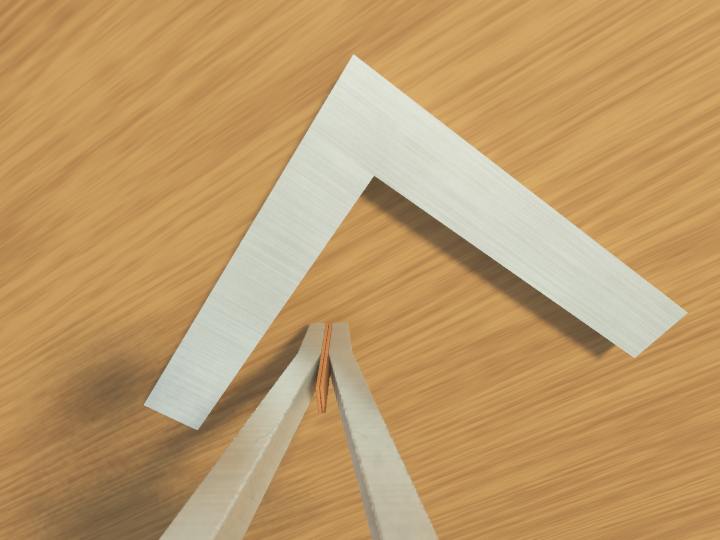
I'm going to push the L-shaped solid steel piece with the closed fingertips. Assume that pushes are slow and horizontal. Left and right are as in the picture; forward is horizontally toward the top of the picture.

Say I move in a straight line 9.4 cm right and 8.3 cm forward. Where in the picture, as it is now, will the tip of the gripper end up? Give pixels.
(641, 95)

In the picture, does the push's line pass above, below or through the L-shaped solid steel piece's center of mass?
Below it

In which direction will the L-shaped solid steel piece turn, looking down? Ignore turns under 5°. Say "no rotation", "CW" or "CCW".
CCW

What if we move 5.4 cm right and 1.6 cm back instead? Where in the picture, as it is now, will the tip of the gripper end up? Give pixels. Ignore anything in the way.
(468, 368)
